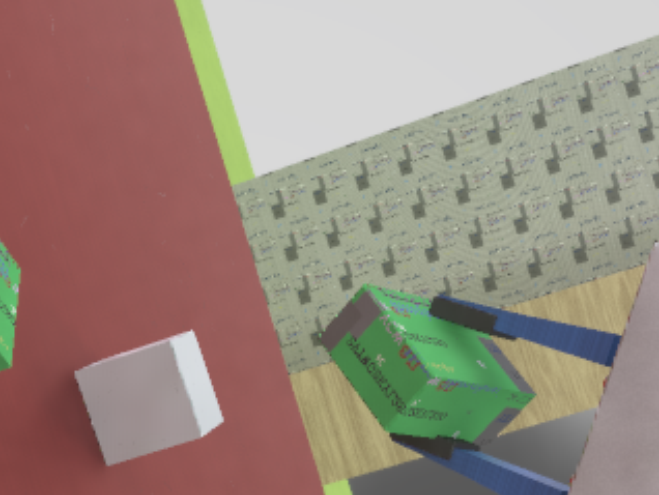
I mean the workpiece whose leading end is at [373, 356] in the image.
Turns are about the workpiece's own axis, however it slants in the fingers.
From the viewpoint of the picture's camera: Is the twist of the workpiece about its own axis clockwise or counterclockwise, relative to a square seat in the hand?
Clockwise
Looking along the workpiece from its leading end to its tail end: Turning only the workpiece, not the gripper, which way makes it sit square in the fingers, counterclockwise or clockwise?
Counterclockwise
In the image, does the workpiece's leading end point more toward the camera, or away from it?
Toward
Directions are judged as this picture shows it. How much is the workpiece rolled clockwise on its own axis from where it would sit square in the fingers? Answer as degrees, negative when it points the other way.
29
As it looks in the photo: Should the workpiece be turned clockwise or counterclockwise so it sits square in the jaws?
Counterclockwise
